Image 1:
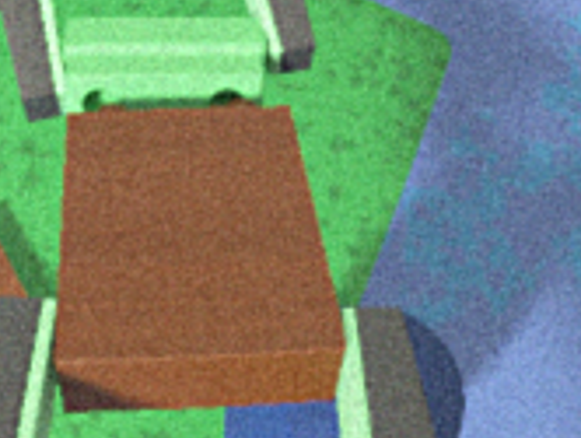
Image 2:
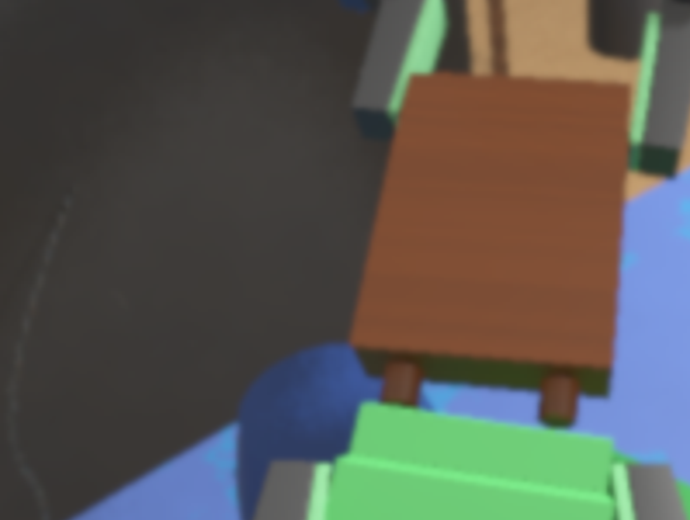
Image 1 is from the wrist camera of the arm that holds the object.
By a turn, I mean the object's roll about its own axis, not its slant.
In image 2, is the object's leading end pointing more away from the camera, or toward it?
toward
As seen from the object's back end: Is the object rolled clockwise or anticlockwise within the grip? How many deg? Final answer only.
0°
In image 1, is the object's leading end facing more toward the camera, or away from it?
away
